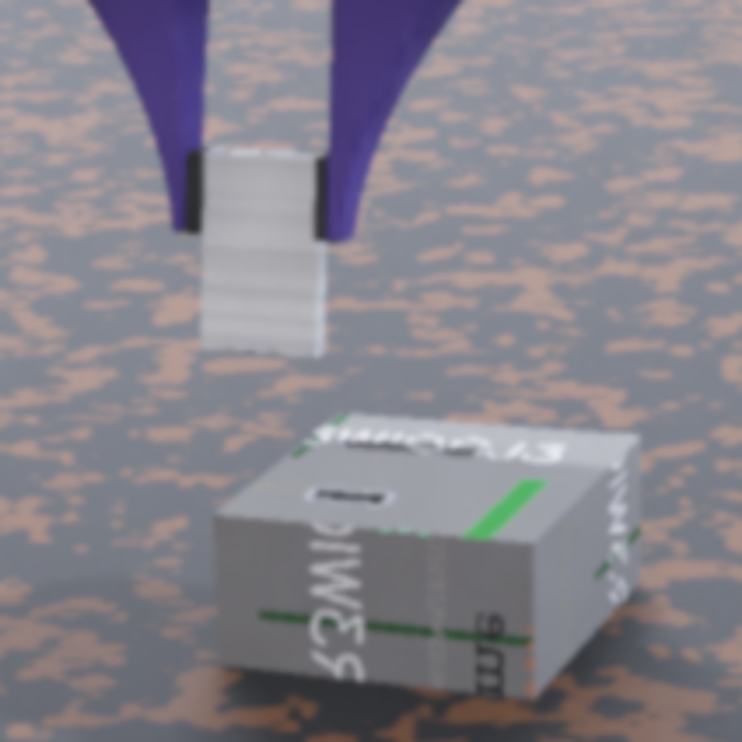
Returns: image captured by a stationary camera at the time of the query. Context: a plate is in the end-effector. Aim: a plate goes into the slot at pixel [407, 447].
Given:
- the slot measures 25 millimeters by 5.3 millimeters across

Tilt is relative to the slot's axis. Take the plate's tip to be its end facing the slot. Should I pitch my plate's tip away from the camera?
Yes.
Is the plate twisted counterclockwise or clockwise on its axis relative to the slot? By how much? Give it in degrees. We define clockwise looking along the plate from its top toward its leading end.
clockwise, 5 deg
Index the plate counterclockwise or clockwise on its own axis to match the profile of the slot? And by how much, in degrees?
counterclockwise, 5 deg
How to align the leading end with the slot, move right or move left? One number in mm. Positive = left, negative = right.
-25
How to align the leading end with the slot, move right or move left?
right
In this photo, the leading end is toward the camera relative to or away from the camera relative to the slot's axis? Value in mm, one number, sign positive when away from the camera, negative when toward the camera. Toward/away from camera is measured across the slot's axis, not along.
15
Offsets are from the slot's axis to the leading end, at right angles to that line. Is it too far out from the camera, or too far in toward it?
Too far out from the camera, 15 mm.
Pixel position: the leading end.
(261, 351)
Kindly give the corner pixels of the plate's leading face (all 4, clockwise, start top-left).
(200, 347), (208, 345), (322, 354), (315, 356)
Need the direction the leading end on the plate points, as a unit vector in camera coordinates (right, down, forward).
[0.01, 0.97, 0.23]
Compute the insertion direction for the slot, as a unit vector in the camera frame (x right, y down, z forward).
[0.08, 0.94, 0.34]
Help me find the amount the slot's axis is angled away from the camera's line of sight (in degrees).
73 deg
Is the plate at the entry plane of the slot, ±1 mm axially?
no
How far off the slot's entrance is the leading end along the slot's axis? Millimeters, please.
14 mm
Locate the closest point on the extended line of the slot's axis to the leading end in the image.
(406, 369)
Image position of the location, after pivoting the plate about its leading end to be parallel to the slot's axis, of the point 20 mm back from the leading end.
(258, 241)
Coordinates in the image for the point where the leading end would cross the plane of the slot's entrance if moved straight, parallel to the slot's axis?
(263, 426)
